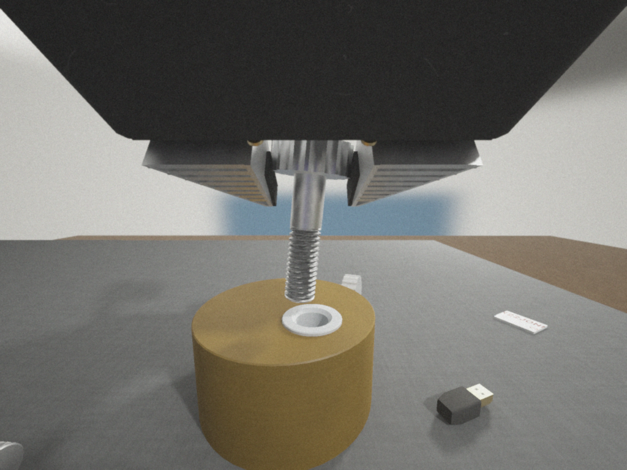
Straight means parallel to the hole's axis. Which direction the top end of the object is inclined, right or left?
It is inclined to the right.
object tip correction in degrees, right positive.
5.4
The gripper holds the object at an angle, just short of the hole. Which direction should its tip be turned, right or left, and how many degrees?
Right, 5.4 degrees
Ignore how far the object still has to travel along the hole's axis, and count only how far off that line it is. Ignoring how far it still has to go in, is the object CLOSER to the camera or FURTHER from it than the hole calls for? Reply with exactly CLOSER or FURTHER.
CLOSER
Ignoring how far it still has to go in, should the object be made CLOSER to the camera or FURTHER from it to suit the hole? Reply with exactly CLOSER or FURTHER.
FURTHER
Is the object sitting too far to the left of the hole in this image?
Yes
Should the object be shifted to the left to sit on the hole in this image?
No
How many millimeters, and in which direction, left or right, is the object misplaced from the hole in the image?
6.6 mm, left
